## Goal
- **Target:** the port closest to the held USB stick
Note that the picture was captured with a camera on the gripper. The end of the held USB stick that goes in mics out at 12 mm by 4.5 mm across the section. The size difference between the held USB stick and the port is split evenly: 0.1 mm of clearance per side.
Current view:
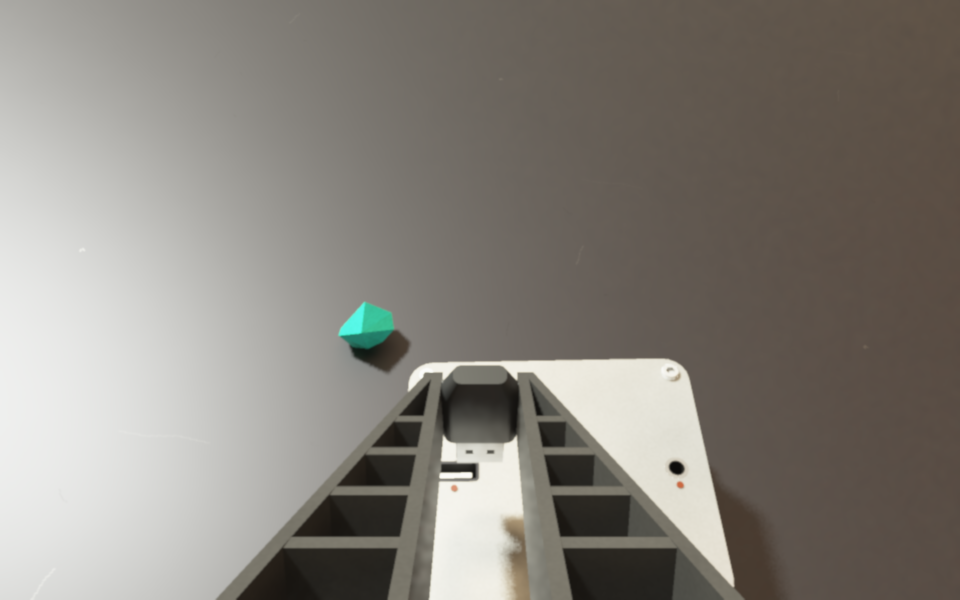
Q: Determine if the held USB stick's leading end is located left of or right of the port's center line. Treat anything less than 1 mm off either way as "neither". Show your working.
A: Leading end at (479, 454), port at (454, 471)
Gap along the axis ≈ 19.5 mm
Pushed straight in, it lands at (482, 489)
Its miss has a component of 25.8 px right
Scale that way ≈ 3.58 px/mm
Offset = 25.8 / 3.58 = 7.2 mm
Answer: Right
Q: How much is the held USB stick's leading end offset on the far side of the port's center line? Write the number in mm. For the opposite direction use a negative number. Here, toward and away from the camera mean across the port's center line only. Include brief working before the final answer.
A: Leading end at (479, 454), port at (454, 471)
Gap along the axis ≈ 19.5 mm
Pushed straight in, it lands at (482, 489)
Its miss has a component of 20.6 px towards the camera
Scale that way ≈ 3.3 px/mm
Offset = 20.6 / 3.3 = 6.2 mm
Answer: -6.2
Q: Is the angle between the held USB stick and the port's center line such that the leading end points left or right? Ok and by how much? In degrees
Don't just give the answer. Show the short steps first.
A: Leading end at (479, 454)
30 mm back along its center line: (479, 390)
If it were straight, that would be at (475, 390)
The difference has a component of 4.2 px right
At about 4.44 px/mm, that's 4.2 / 4.44 = 0.9 mm
Its rear end leans asin(0.9 / 30) = 2° that way, so its leading end points left
Answer: 2° left
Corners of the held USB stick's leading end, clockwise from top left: (456, 447), (503, 447), (503, 462), (456, 462)
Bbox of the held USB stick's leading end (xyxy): [456, 447, 503, 462]
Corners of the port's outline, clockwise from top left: (433, 463), (476, 463), (476, 478), (432, 479)
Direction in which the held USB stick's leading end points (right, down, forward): [0.00, 0.65, 0.76]
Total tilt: 2°
